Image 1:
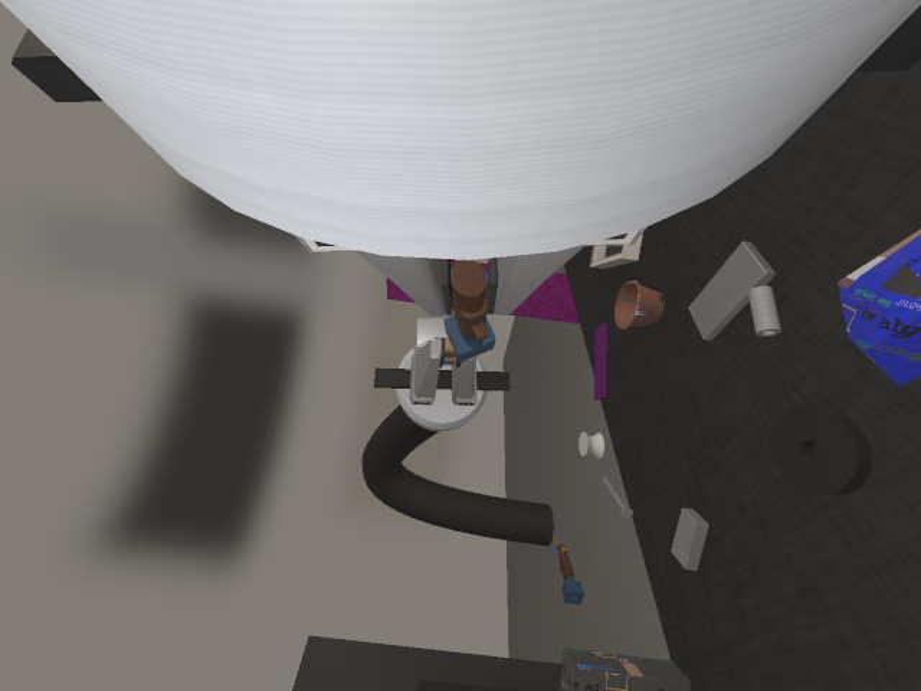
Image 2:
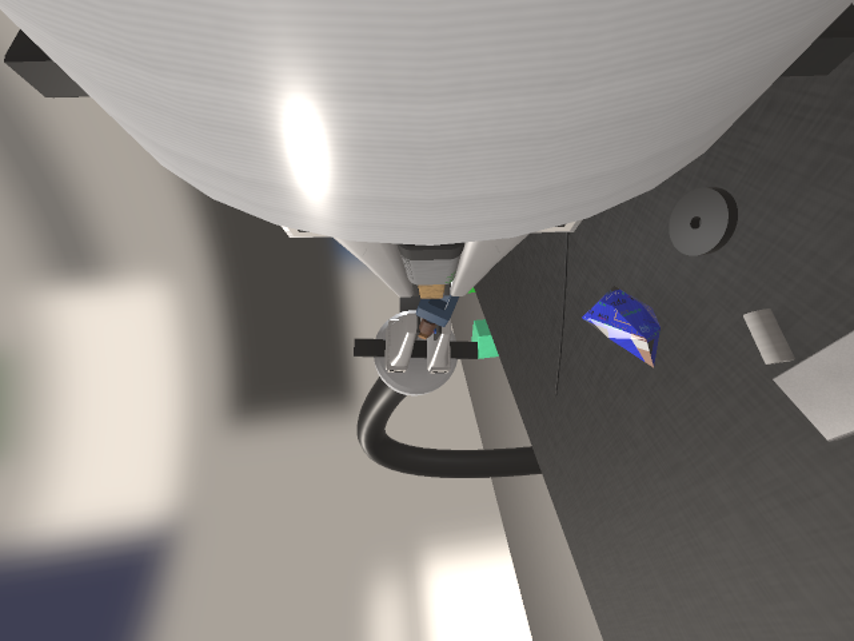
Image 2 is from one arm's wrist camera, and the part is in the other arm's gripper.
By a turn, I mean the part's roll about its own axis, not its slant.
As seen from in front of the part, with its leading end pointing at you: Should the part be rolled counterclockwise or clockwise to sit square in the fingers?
Counterclockwise
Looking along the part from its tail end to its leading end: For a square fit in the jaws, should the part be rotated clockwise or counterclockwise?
Clockwise
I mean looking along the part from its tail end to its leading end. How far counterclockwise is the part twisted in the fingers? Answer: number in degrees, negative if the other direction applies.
23
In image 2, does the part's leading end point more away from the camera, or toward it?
Toward
